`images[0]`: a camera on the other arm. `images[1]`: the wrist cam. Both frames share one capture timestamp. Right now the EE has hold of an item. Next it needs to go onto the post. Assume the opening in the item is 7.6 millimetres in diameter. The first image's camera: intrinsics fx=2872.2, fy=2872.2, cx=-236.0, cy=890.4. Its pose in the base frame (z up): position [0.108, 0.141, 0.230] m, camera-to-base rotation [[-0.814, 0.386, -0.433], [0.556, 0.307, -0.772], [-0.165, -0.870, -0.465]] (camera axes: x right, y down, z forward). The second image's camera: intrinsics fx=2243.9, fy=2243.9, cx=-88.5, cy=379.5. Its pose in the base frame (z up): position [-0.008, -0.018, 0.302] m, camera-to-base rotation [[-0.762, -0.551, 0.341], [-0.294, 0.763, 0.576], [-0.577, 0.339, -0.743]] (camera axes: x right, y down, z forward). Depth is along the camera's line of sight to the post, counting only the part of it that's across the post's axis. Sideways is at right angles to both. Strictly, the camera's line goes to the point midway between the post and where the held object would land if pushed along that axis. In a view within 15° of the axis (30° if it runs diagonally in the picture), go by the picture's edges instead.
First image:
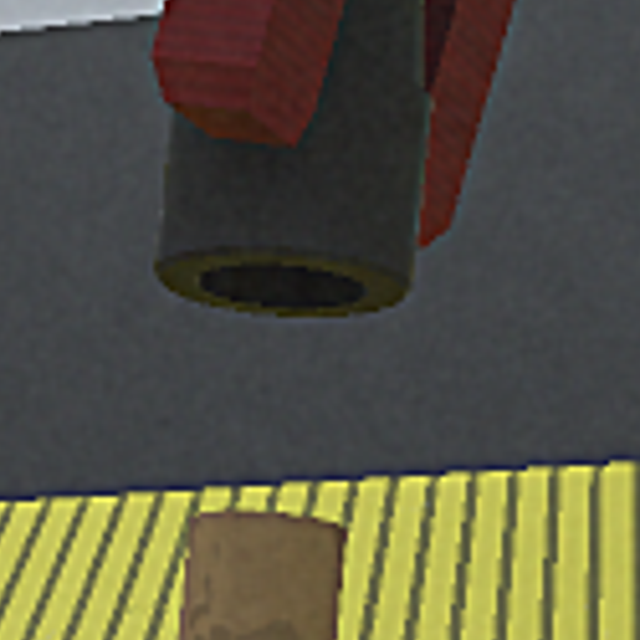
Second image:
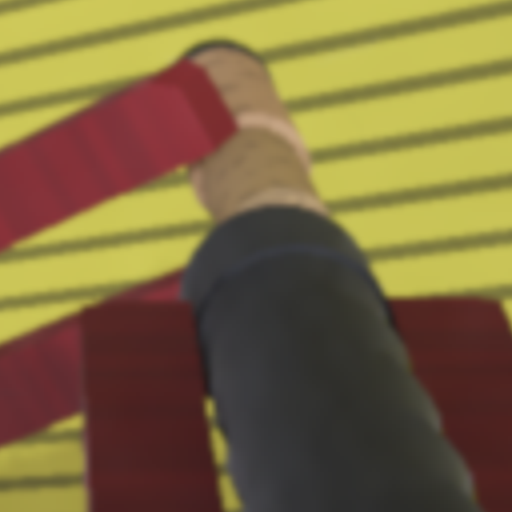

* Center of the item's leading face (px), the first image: [281, 287]
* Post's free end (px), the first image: [268, 525]
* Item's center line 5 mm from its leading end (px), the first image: [293, 175]
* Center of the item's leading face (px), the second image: [275, 294]
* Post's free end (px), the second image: [280, 241]
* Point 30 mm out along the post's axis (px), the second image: [351, 411]
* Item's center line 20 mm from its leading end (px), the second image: [321, 418]
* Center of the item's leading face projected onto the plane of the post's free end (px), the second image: [255, 244]
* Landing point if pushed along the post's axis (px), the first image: [257, 518]
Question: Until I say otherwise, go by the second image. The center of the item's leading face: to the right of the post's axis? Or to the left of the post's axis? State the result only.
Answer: Left
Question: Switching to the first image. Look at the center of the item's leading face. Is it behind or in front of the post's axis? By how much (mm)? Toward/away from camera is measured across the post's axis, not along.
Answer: In front, 1.5 mm
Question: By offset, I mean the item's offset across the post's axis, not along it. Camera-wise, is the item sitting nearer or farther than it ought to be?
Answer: nearer
